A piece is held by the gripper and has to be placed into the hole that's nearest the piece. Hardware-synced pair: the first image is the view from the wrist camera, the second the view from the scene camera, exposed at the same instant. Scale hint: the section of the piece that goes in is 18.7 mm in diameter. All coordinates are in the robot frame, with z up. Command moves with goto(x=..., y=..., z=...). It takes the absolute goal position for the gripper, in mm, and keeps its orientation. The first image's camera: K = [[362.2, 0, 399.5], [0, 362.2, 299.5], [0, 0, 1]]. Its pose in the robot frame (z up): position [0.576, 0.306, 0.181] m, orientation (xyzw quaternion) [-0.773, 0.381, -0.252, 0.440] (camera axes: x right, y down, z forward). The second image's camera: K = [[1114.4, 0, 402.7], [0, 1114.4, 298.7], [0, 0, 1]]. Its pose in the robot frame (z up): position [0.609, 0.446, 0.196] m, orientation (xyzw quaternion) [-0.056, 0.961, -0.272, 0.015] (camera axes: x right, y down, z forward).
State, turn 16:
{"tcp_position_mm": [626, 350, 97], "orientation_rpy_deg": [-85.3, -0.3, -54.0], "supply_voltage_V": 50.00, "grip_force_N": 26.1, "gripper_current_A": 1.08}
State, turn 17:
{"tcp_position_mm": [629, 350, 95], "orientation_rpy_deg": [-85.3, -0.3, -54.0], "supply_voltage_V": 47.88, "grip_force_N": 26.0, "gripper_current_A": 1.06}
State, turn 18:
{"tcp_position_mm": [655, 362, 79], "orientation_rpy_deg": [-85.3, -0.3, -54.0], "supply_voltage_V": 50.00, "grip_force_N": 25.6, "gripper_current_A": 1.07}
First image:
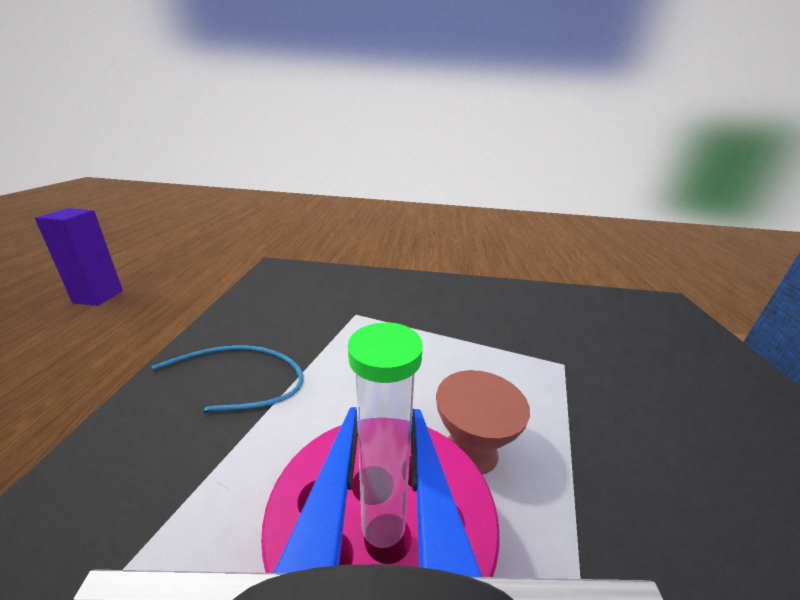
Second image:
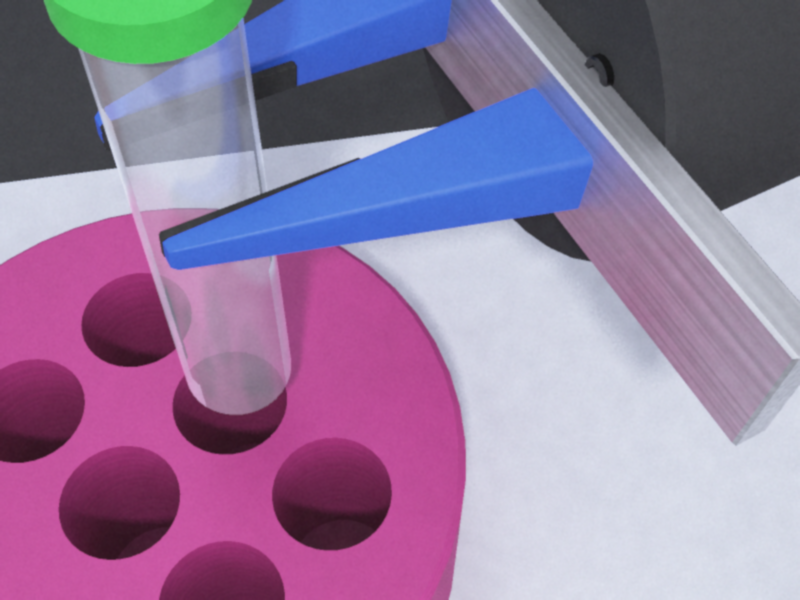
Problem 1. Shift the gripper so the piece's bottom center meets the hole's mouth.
goto(x=659, y=362, z=64)
